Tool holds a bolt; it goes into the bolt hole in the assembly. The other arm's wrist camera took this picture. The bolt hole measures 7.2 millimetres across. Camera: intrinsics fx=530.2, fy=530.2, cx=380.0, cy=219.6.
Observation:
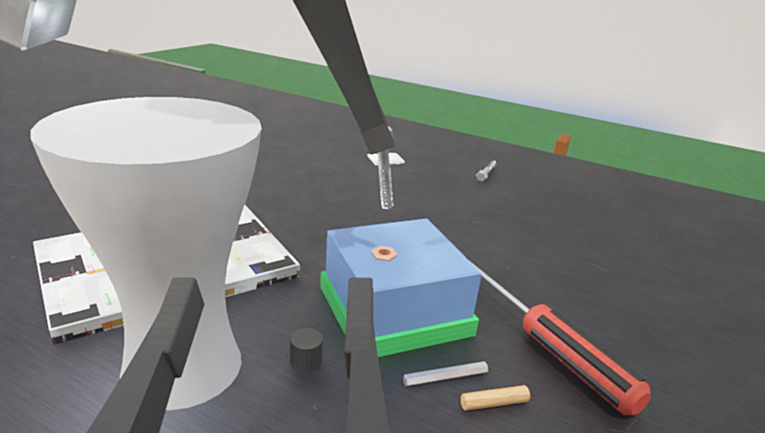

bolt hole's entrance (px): [384, 252]
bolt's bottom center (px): [387, 206]
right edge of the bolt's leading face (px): [392, 206]
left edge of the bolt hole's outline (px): [378, 251]
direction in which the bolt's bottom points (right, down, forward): [0.07, 0.83, 0.56]
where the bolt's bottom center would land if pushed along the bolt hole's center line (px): [383, 252]

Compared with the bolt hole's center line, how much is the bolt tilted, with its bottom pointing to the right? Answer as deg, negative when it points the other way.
+8.3

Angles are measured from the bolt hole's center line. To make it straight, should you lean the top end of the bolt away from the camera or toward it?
away

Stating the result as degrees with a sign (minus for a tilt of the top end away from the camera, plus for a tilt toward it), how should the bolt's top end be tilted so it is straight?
-7.3°
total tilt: 11.0°
